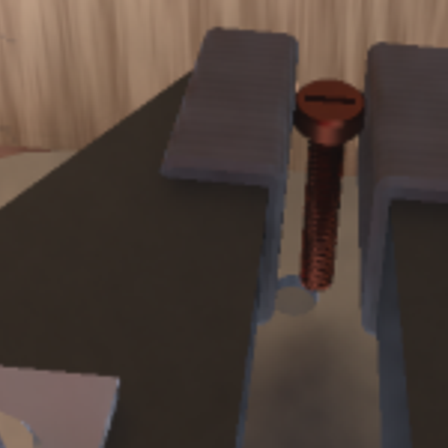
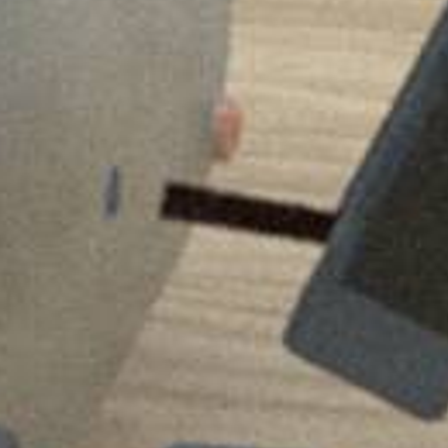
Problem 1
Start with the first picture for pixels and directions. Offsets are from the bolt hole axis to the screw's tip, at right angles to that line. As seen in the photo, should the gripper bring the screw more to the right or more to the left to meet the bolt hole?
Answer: It should bring it more to the left.
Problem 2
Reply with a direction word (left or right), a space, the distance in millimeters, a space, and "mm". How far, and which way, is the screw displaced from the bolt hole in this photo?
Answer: right 1.8 mm
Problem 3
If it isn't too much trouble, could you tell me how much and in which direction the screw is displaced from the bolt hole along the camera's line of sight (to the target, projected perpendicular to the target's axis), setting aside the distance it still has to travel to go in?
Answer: 1.2 mm toward the camera
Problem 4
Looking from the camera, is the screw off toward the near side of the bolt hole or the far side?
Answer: Near side
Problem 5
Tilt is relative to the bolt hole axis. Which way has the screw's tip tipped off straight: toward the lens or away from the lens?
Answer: Toward the lens, by 4°.
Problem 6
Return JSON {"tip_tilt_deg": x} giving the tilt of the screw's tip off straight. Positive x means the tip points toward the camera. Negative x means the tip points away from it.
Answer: {"tip_tilt_deg": 4}
